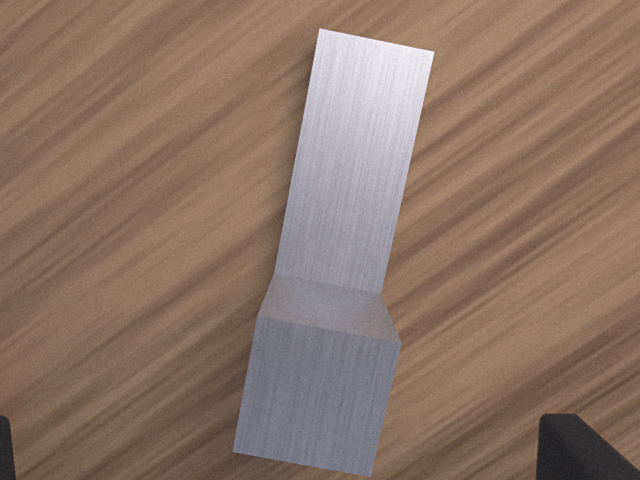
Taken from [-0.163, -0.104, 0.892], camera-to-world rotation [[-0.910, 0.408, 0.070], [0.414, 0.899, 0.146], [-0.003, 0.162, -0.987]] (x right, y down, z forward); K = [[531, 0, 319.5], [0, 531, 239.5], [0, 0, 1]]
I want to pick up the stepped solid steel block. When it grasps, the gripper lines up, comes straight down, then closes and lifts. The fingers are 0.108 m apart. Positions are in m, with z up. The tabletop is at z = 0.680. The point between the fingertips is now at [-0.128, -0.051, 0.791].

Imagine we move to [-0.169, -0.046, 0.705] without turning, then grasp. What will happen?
It's held firmly, and lifts cleanly.

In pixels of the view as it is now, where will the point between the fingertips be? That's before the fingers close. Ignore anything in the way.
[403, 293]

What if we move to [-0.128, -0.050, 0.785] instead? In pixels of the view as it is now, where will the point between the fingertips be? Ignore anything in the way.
[278, 448]

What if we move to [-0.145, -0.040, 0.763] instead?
[359, 410]
